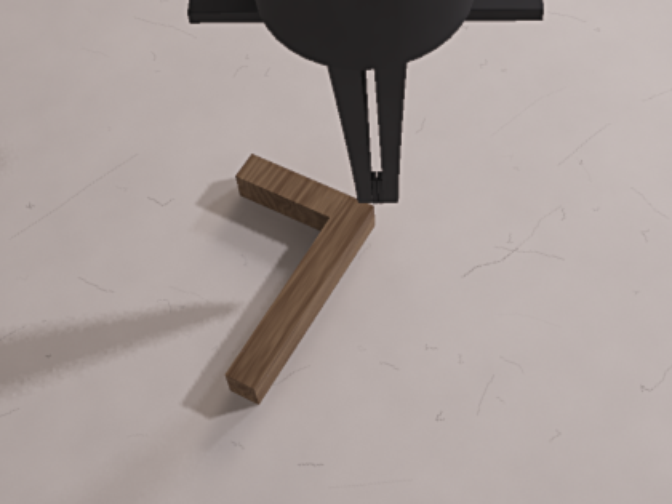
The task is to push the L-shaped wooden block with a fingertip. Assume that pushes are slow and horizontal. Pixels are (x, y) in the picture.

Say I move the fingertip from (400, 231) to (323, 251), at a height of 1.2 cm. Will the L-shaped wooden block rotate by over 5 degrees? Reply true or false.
true
